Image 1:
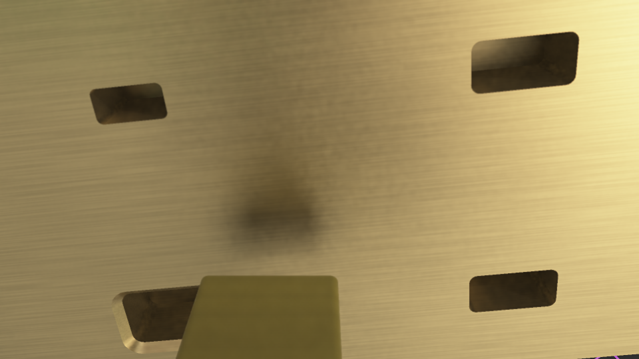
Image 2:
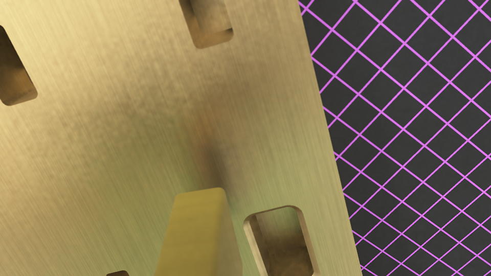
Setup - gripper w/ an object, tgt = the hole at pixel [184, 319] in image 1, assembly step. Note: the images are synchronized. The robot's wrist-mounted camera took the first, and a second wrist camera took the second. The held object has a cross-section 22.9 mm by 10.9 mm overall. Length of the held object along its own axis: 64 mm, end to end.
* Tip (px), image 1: [270, 300]
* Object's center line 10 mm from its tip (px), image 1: [265, 341]
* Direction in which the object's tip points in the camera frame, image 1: [0.00, -0.42, 0.91]
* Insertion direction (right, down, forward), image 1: [0.00, -0.42, 0.91]
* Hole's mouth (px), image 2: [282, 251]
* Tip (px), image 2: [210, 232]
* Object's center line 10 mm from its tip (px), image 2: [206, 263]
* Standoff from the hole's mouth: 13.1 mm
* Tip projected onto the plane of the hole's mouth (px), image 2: [214, 200]
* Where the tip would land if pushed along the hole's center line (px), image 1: [276, 258]

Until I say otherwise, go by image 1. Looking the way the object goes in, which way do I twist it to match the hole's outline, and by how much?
Counterclockwise, 6°

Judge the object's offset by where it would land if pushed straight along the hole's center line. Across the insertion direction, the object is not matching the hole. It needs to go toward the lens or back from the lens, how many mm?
Back from the lens, 19.0 mm.
